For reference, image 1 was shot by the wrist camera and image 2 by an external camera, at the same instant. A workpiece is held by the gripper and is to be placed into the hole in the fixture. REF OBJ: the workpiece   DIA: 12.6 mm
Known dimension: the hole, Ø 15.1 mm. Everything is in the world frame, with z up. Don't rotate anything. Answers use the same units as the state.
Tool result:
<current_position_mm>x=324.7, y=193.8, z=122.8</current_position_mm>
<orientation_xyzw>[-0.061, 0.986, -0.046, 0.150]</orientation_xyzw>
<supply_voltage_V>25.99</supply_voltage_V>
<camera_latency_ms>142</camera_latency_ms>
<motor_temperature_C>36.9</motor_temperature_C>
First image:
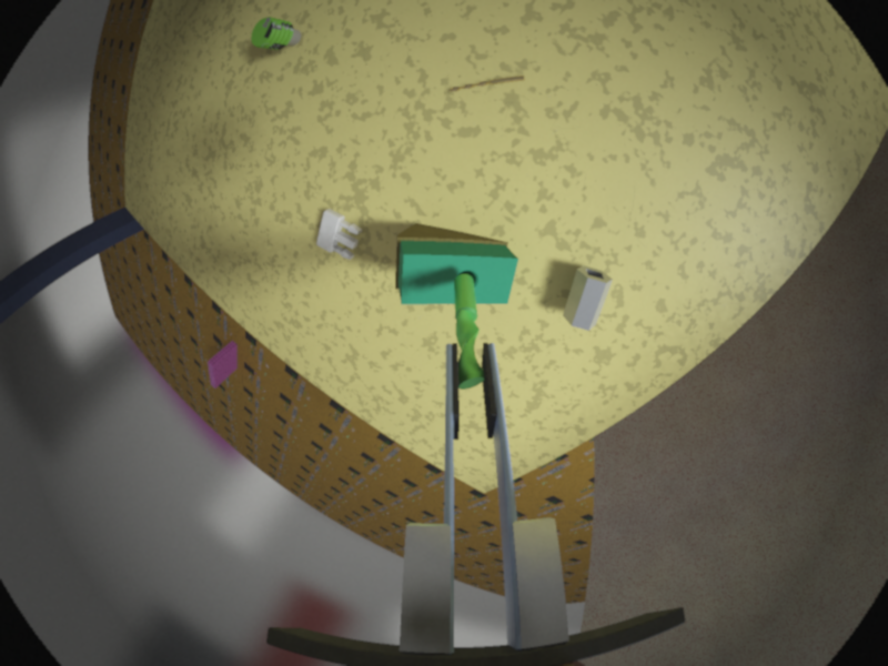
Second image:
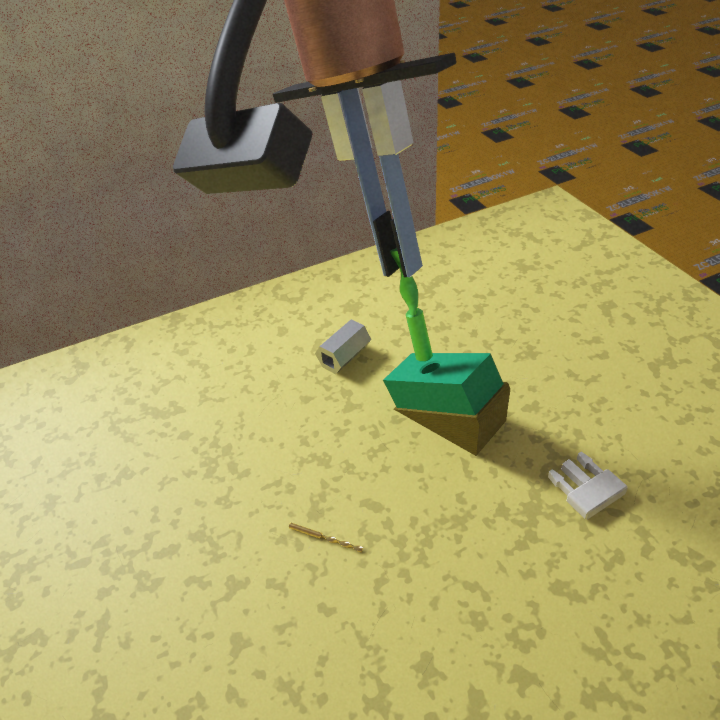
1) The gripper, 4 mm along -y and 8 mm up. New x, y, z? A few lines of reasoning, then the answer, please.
Now at x=324.7, y=193.8, z=122.8
Move by x=0.0, y=-4.0, z=8.0
x: 324.7 + 0.0 = 324.7
y: 193.8 - 4.0 = 189.8
z: 122.8 + 8.0 = 130.8
=> x=324.7, y=189.8, z=130.8
